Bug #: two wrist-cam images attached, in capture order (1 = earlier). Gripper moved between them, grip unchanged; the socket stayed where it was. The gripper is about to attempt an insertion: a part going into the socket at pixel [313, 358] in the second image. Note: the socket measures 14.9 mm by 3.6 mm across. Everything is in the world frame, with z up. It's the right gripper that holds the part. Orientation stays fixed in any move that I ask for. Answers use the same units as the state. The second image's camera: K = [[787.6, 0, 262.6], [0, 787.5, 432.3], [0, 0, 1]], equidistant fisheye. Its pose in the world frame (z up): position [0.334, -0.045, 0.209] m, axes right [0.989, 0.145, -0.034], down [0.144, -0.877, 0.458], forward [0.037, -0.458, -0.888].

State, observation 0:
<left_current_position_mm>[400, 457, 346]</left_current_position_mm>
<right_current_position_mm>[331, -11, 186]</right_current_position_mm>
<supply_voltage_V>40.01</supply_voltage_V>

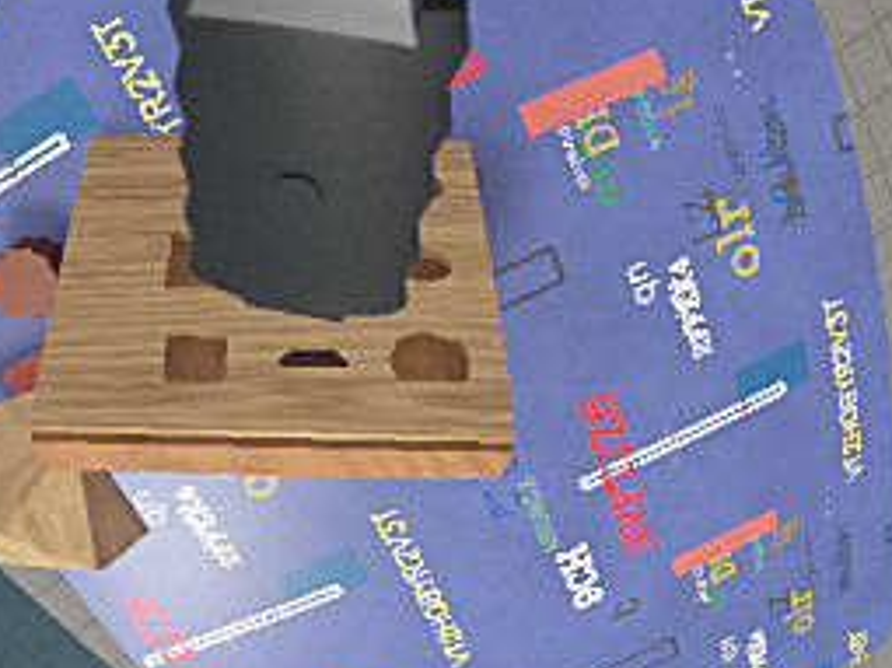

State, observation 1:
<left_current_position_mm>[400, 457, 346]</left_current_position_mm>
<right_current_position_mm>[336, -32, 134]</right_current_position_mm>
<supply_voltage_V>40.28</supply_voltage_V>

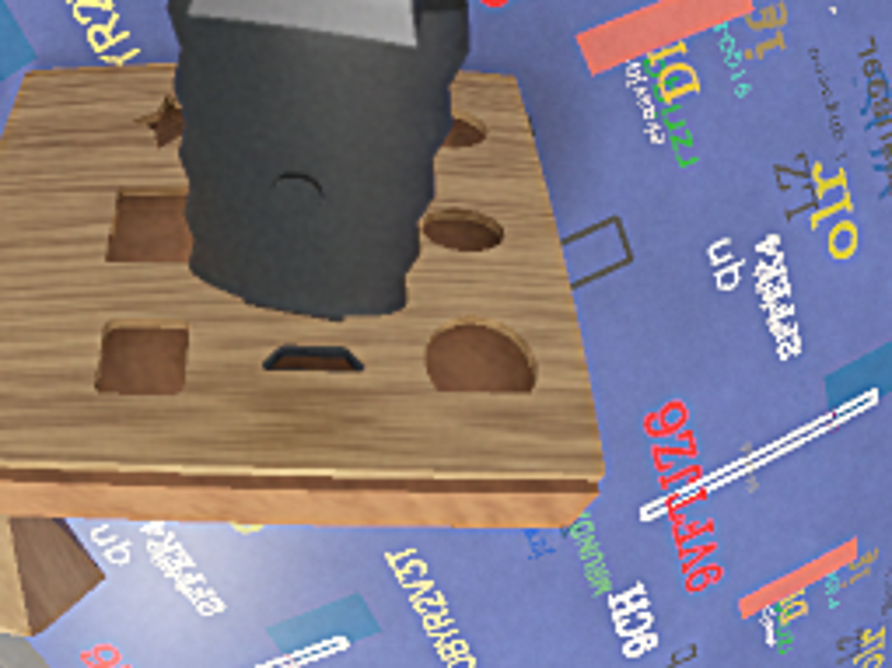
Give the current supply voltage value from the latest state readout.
40.28 V
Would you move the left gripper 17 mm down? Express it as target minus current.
[0, 0, -17]
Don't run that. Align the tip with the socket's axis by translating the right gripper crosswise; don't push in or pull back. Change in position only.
[3, 0, 0]
